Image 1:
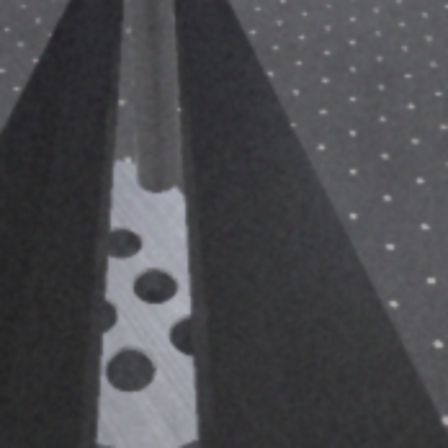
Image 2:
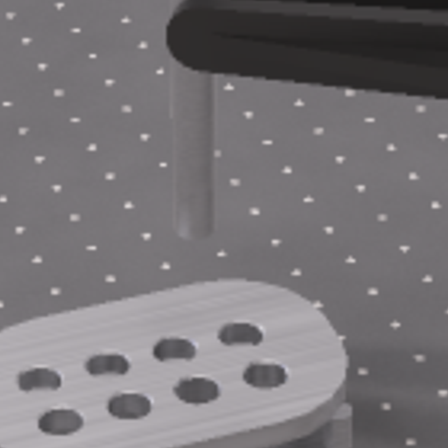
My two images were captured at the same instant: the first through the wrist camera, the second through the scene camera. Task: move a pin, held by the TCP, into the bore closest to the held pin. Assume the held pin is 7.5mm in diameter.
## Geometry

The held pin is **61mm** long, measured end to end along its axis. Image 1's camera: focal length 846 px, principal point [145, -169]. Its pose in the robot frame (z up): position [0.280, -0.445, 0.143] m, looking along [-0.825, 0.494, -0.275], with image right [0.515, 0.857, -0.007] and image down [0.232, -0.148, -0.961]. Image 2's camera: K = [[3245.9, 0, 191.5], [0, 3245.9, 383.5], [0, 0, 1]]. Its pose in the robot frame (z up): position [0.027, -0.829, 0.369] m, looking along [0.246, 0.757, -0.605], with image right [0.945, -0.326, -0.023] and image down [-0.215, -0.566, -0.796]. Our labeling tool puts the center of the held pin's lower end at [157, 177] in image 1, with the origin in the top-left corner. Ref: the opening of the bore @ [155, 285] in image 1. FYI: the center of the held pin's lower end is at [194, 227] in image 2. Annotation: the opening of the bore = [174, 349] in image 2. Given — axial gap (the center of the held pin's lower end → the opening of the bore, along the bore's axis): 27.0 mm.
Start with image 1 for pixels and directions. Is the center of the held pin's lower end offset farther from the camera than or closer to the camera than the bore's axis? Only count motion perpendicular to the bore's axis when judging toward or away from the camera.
Closer

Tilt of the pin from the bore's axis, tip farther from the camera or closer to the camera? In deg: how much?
Farther, 1.3 degrees

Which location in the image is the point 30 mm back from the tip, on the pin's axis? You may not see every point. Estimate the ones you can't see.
[152, 24]

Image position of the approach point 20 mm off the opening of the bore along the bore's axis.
[154, 195]

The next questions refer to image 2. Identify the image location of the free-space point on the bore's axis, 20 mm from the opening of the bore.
[171, 258]

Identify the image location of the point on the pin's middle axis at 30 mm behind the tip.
[193, 85]

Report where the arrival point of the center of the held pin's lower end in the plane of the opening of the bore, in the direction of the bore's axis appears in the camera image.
[197, 350]

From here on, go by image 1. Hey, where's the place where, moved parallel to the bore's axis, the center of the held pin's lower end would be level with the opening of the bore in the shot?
[158, 303]

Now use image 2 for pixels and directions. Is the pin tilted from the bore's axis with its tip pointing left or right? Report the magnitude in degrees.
Left, 0.9 degrees
